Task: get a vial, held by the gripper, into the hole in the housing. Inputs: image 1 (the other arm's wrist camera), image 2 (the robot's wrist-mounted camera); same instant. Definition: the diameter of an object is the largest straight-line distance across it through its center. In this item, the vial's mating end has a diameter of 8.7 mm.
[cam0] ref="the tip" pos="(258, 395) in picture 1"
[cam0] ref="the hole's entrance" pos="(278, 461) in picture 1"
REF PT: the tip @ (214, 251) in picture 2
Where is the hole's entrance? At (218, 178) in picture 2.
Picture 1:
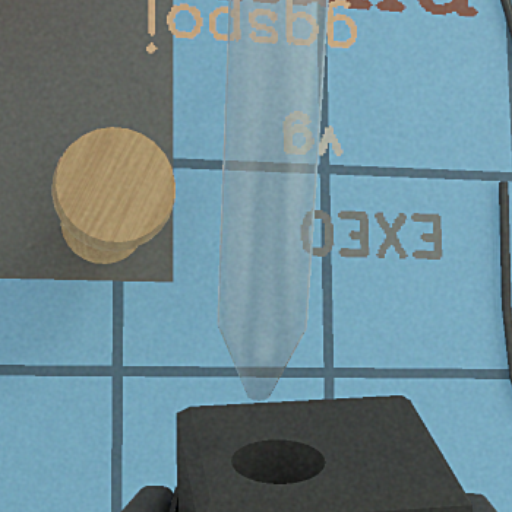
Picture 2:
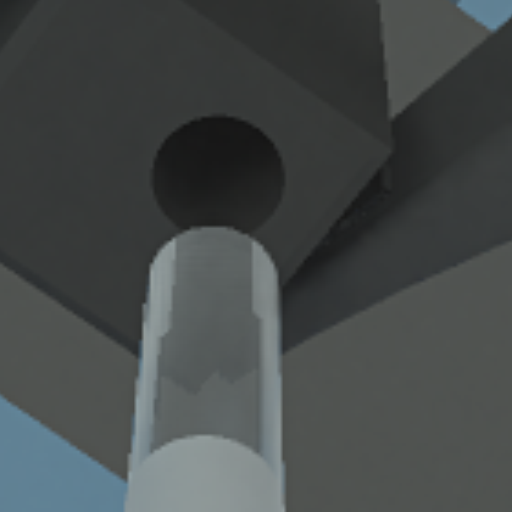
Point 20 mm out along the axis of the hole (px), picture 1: (282, 269)
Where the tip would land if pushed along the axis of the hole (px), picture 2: (216, 219)
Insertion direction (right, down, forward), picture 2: [0.05, -0.36, 0.93]
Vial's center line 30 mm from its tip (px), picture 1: (273, 97)
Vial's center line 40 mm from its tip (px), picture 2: (205, 476)
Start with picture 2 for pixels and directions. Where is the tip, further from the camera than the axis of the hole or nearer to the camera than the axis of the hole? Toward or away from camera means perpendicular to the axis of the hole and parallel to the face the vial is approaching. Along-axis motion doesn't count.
Further
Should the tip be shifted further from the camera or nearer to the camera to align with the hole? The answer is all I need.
Nearer
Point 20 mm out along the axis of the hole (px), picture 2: (212, 287)
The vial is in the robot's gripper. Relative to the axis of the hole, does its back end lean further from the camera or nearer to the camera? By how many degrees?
Nearer, 3°
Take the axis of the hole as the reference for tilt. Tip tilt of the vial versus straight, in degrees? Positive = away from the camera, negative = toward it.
+3°
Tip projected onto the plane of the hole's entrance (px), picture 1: (257, 450)
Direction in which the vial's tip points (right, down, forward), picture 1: [-0.05, 0.92, 0.39]
